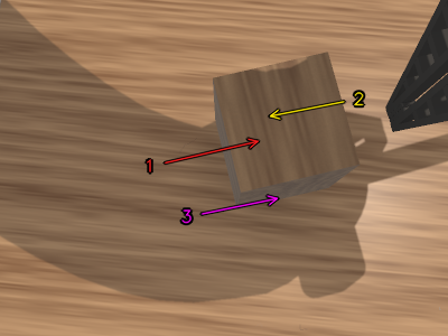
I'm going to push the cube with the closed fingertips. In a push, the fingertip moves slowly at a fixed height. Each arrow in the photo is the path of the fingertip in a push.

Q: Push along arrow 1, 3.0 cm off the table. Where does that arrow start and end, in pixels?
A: From (164, 162) to (257, 141)

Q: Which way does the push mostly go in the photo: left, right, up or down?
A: right

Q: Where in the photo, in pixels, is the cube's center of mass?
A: (277, 139)

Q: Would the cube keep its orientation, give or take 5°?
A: Yes
